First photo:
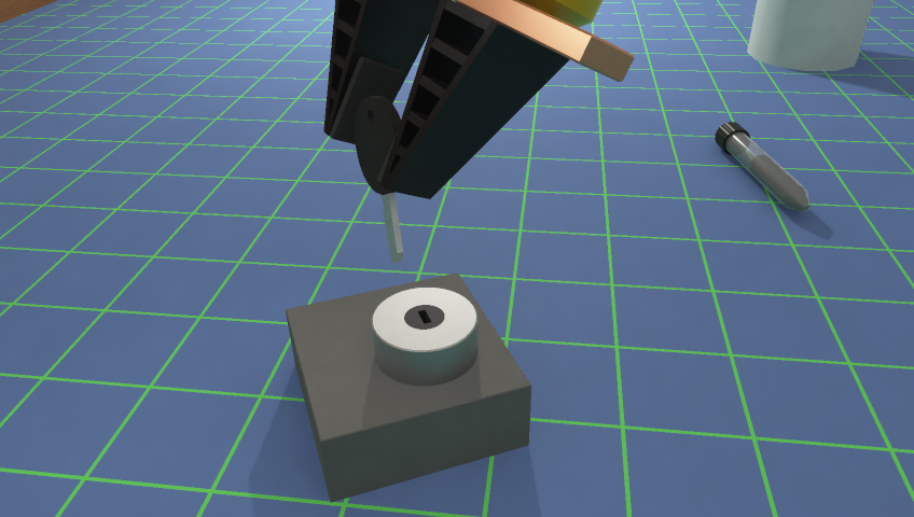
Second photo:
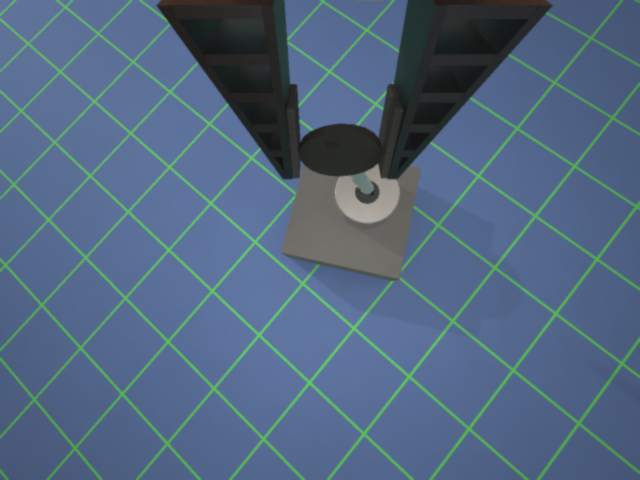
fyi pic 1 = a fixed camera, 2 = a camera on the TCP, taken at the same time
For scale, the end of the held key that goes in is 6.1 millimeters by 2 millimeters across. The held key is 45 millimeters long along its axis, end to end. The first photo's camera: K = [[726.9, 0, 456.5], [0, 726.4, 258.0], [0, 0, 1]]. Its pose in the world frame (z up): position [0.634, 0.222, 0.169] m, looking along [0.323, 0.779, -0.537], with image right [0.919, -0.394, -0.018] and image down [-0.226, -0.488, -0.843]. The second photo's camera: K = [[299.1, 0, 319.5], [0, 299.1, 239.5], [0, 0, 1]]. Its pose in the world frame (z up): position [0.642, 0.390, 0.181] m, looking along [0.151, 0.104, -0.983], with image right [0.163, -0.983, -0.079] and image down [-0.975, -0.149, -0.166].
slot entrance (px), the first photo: [424, 316]
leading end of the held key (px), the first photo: [396, 261]
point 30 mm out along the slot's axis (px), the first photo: [419, 229]
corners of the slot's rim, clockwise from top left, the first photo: [417, 311], [425, 309], [431, 322], [423, 324]
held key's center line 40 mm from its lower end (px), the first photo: [375, 117]
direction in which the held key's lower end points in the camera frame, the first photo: [0.12, 0.97, 0.21]
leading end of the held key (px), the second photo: [368, 191]
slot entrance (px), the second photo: [367, 191]
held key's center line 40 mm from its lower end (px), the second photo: [331, 140]
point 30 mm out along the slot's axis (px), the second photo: [373, 167]
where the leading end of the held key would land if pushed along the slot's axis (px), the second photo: [364, 205]
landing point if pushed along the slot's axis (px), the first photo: [401, 322]
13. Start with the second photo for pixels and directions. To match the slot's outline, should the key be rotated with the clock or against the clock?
with
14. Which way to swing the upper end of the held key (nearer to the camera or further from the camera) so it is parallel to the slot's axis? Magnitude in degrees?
0 degrees
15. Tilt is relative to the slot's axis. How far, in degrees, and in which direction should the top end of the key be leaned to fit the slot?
21° to the right
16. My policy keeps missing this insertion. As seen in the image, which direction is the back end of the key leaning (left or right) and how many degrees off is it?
Left, 21 degrees
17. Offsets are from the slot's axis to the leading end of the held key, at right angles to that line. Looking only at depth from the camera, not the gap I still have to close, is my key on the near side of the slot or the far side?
It's on the near side.
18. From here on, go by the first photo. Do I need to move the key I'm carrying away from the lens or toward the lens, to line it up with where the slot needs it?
I need to move it away from the lens.
